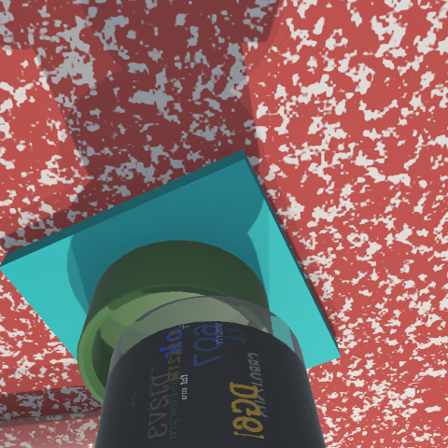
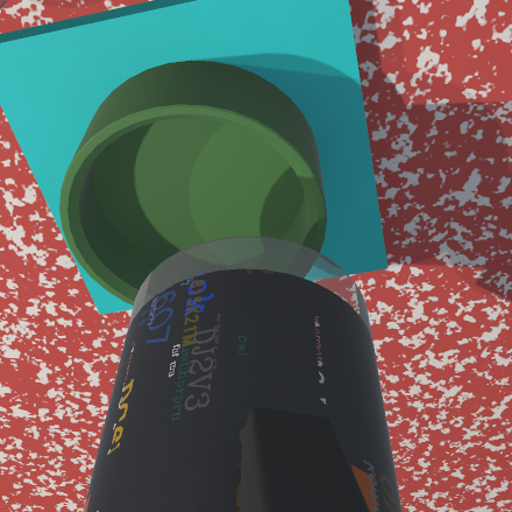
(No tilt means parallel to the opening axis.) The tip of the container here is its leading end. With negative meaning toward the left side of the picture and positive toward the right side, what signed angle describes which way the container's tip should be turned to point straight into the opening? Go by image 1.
+1.7°
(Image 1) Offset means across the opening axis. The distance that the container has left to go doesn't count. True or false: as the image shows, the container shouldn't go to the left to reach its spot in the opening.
False
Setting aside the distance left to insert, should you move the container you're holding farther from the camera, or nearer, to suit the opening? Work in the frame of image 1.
Farther
